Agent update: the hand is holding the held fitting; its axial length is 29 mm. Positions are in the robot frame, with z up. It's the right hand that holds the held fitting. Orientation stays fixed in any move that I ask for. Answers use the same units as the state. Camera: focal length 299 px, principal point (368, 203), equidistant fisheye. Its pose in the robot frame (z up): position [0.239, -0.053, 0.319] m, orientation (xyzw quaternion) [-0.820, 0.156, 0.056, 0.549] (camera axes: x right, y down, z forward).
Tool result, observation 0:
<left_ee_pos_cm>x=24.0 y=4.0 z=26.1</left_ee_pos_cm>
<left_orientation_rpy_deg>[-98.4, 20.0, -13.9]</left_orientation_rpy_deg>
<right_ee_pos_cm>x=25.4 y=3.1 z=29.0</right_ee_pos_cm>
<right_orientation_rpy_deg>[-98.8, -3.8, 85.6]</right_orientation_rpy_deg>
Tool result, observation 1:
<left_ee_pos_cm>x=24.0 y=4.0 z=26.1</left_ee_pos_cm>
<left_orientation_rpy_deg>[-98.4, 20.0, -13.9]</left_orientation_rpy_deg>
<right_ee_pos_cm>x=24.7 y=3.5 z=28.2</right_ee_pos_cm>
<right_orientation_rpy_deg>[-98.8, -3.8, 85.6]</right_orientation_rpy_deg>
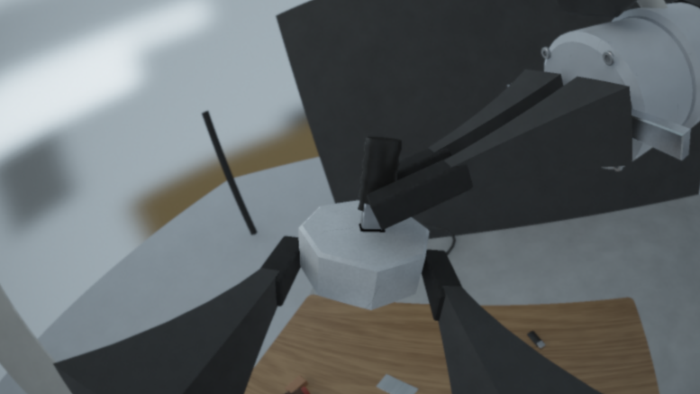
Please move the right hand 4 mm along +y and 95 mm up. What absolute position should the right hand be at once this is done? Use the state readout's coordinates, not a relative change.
x=24.7 y=3.9 z=37.7
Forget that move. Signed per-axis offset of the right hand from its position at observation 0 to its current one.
x=-0.7 y=0.4 z=-0.8
